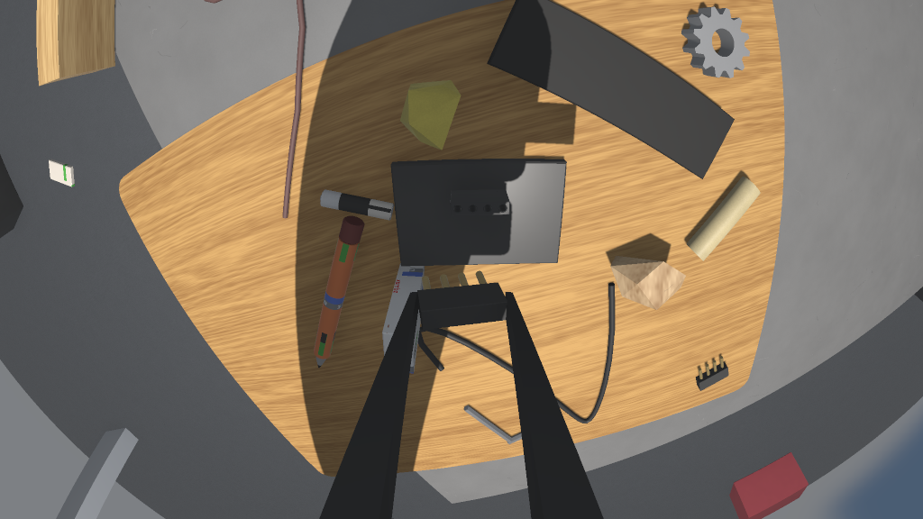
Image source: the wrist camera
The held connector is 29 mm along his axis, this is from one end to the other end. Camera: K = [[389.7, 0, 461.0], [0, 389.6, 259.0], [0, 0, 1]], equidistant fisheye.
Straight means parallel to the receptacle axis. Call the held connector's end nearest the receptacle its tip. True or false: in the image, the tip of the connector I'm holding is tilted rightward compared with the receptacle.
False

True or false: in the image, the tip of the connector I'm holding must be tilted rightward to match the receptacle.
True

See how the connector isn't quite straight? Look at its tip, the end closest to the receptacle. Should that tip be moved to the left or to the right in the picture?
Right

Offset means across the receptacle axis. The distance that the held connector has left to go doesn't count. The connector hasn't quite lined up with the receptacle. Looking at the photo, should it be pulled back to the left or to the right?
It should be pulled back to the right.

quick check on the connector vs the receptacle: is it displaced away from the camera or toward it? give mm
away from the camera, 12.9 mm
